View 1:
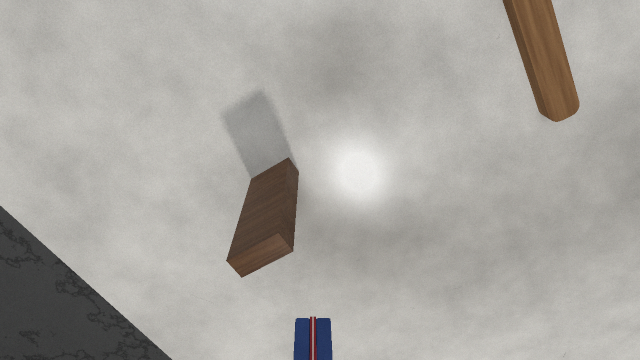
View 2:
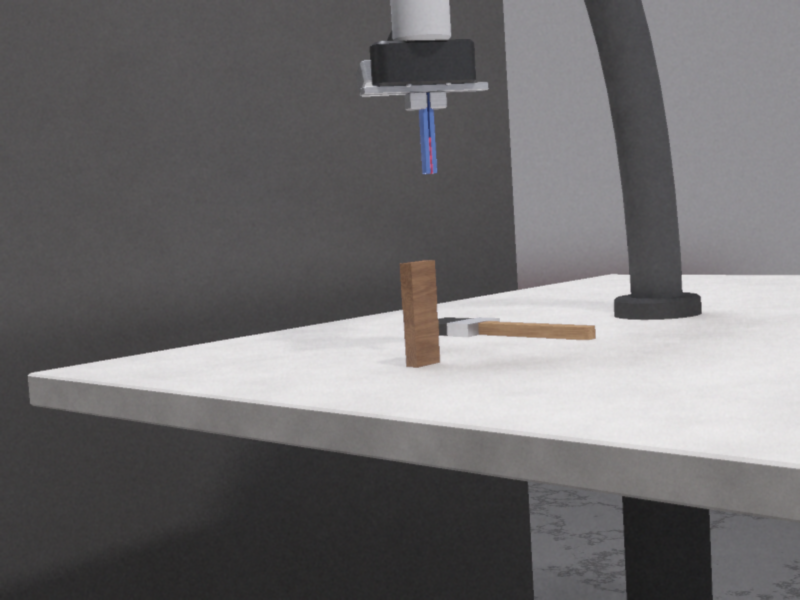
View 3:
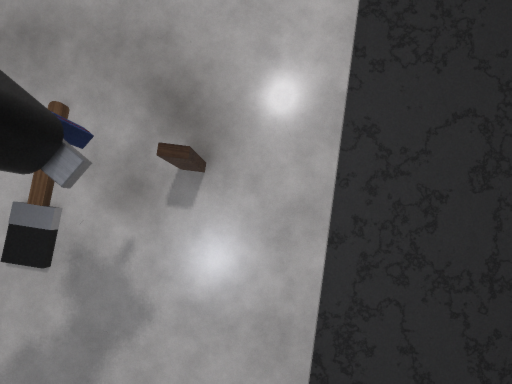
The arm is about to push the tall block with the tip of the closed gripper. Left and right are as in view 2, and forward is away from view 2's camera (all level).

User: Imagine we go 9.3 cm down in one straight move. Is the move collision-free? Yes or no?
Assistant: Yes
